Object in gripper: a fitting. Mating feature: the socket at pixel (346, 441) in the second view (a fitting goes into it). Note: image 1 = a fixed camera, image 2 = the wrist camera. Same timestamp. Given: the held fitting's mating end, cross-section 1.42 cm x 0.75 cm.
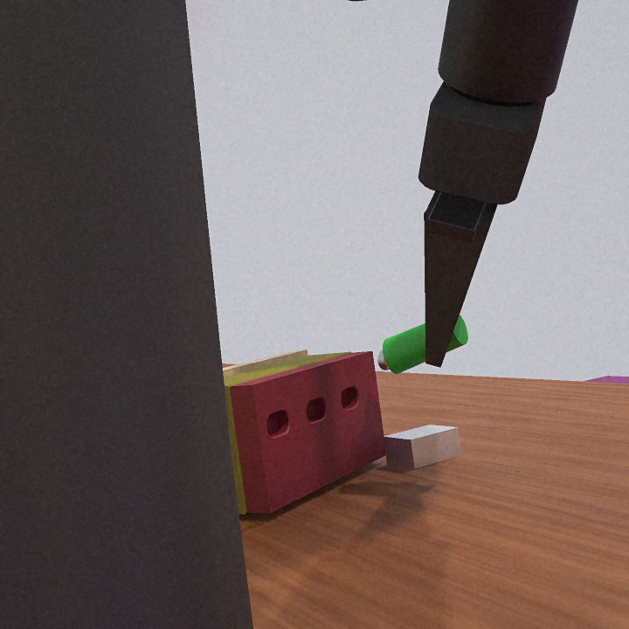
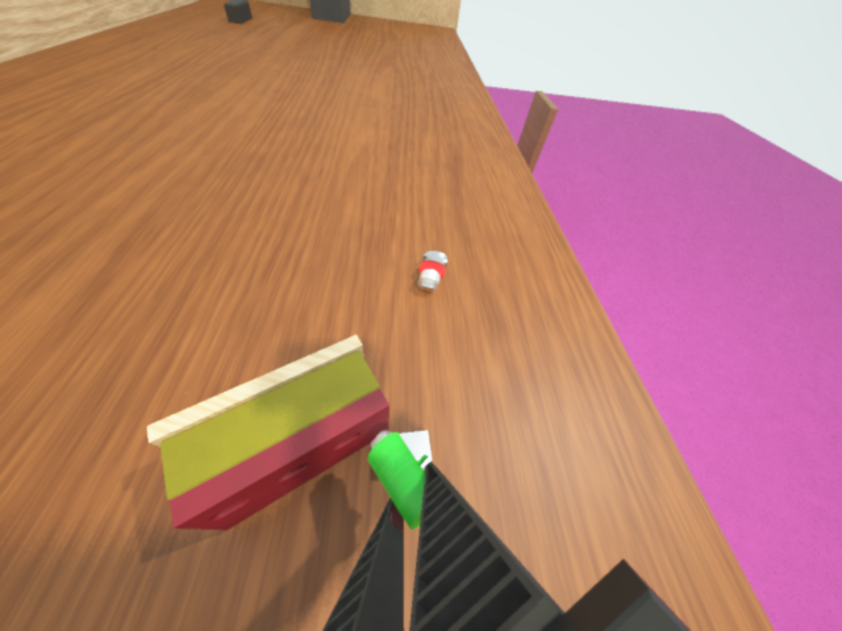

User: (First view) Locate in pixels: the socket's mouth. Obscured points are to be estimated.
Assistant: (350, 398)
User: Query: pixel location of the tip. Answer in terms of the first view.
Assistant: (382, 360)
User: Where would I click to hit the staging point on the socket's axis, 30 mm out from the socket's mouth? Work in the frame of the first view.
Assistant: (406, 395)
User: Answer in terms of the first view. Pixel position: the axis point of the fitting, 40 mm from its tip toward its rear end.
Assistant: (454, 329)
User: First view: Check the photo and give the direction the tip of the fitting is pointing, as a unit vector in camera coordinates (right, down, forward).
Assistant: [-0.79, 0.37, 0.48]
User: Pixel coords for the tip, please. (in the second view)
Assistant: (378, 439)
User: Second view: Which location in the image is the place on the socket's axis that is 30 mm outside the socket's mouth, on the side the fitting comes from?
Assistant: (370, 493)
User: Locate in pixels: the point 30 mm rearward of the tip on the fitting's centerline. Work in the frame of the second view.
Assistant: (410, 488)
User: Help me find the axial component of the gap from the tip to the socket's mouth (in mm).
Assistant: 11.9 mm
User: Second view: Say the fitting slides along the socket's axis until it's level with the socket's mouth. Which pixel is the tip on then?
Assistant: (368, 419)
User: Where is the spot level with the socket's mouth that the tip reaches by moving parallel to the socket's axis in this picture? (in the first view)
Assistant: (360, 361)
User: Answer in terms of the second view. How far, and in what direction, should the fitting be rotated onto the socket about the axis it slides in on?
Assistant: 30 degrees clockwise
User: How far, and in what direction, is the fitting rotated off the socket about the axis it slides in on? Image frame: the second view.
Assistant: 30 degrees counterclockwise
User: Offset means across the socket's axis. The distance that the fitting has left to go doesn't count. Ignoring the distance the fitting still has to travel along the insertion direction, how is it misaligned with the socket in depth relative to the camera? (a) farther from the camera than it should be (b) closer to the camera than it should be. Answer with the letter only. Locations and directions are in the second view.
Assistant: b
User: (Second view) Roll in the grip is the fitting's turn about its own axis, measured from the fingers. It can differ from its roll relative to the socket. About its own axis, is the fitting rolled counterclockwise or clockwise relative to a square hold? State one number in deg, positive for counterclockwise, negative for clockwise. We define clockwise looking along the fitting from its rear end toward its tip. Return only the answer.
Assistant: 0
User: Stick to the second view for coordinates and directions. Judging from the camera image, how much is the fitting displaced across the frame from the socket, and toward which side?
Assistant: 15.5 mm toward the right
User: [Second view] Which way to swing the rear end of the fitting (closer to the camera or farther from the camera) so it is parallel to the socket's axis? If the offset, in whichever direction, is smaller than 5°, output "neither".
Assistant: Farther
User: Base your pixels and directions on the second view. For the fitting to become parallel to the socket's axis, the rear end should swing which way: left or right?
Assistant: Left
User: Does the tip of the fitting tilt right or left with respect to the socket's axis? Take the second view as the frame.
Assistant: Left
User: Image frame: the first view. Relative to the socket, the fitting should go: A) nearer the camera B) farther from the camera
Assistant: A
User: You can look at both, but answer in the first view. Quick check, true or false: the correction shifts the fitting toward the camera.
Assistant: True
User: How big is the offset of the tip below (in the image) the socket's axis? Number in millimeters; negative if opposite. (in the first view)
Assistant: -17.0
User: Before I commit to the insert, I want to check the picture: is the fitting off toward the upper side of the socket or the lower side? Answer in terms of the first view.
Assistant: It's off toward the upper side in the picture.
